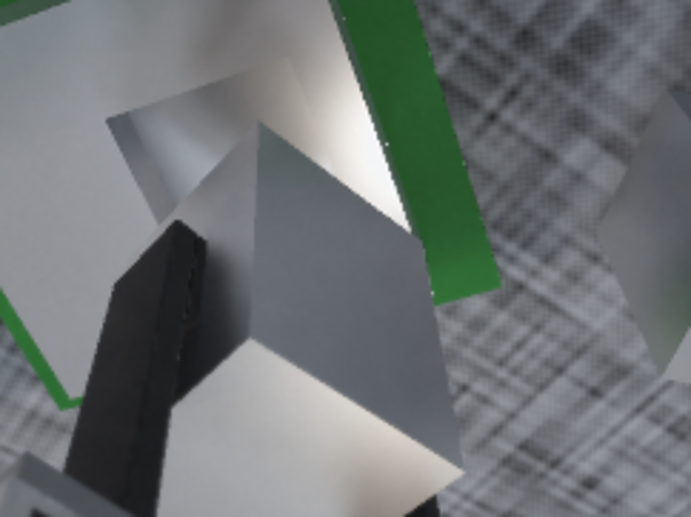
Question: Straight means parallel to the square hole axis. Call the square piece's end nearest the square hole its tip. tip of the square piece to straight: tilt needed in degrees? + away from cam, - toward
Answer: +4.5°
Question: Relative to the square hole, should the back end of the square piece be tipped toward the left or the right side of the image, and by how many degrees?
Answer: Toward the left side, 2.6 degrees
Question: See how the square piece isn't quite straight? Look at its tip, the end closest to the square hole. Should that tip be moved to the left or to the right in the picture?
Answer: Right
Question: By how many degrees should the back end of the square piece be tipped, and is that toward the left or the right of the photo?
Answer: 2.6°, toward the left.
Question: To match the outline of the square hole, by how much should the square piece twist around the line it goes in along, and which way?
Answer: Clockwise, 29.0°.
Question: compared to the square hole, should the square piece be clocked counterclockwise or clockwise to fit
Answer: clockwise
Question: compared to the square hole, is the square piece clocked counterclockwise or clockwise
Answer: counterclockwise
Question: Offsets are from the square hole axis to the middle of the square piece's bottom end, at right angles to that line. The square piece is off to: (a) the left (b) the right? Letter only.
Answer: b
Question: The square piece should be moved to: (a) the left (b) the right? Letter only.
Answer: a
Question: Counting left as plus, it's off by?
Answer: -9 mm
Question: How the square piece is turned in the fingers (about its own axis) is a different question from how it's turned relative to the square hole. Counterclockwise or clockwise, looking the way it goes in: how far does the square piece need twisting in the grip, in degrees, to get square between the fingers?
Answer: clockwise, 1.5 degrees
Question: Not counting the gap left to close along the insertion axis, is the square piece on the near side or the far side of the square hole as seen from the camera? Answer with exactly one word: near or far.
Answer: far
